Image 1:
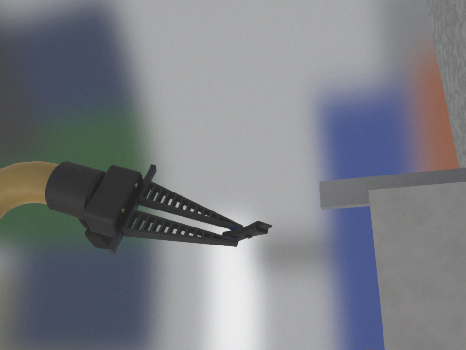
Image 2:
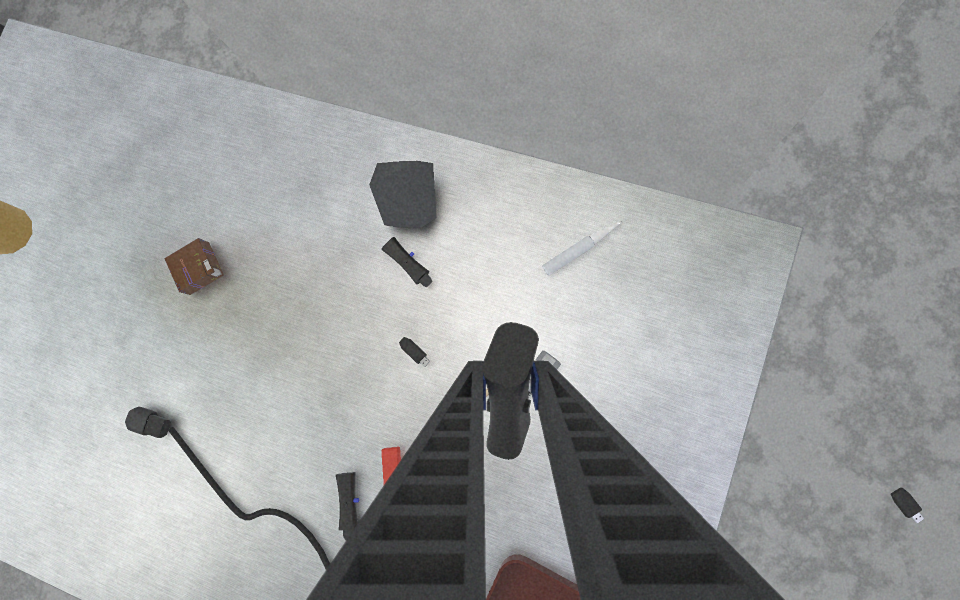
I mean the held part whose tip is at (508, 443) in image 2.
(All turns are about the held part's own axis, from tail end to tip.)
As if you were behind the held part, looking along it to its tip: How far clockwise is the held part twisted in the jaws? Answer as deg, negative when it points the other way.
19
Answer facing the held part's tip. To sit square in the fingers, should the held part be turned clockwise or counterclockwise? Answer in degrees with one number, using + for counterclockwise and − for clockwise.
-19
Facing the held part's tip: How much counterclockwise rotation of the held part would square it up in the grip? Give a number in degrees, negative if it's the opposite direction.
-19
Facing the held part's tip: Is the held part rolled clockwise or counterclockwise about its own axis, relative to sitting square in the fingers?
Counterclockwise
